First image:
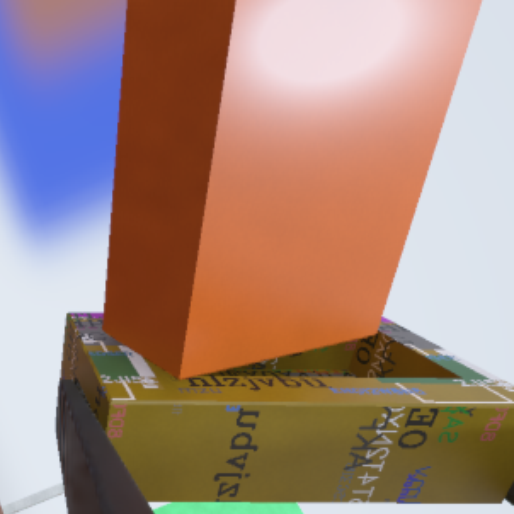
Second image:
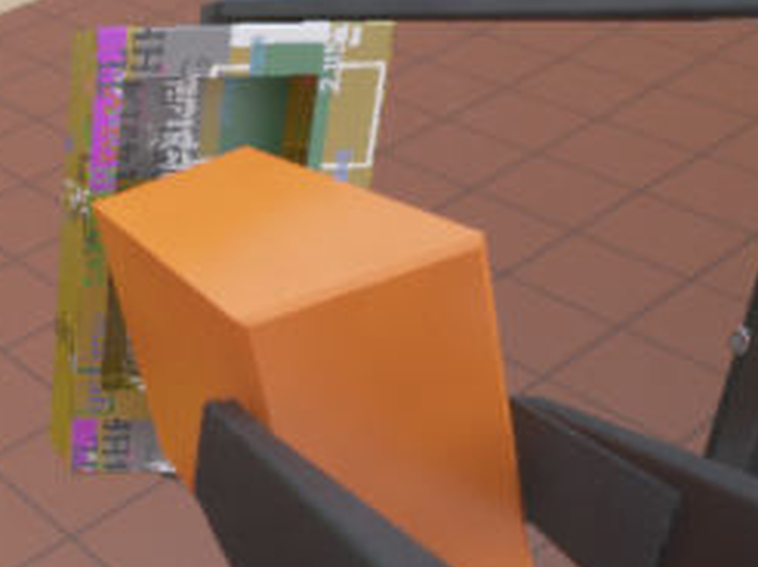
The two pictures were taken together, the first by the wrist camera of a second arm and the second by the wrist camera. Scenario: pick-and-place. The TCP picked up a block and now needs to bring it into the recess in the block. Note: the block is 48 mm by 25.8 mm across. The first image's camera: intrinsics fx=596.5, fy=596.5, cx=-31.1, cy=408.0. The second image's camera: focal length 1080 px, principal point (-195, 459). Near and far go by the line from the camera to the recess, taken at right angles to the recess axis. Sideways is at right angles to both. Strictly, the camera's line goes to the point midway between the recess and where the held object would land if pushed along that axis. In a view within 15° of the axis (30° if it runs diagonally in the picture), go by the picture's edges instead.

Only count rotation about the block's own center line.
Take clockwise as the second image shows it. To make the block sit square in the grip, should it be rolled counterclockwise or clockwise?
clockwise
